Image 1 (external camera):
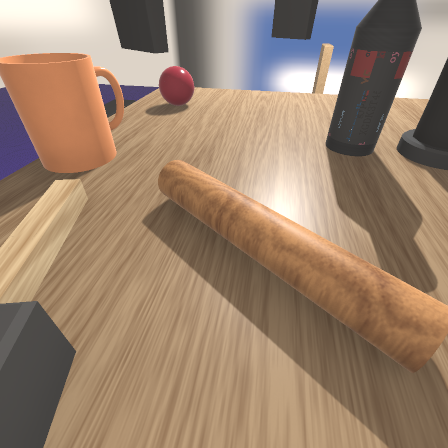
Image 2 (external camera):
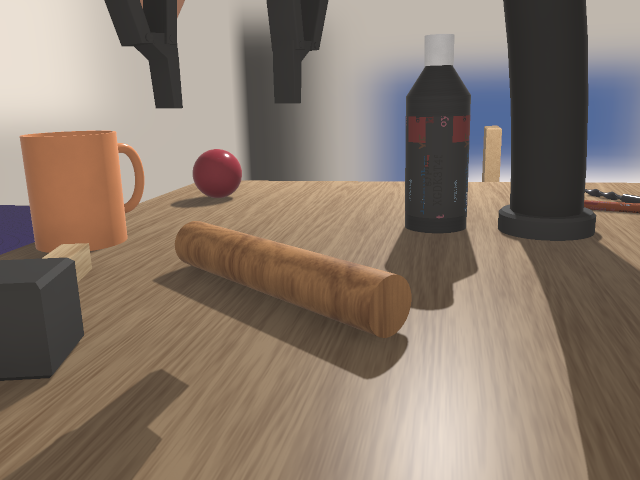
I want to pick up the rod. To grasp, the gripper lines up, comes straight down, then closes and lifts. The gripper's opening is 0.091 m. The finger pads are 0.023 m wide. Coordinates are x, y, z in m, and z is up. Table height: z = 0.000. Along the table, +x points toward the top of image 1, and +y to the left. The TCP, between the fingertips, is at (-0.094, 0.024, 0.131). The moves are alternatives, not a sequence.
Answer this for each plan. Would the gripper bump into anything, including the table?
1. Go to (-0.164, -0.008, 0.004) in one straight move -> Yes
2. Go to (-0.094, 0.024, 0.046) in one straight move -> No
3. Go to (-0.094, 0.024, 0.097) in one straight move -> No
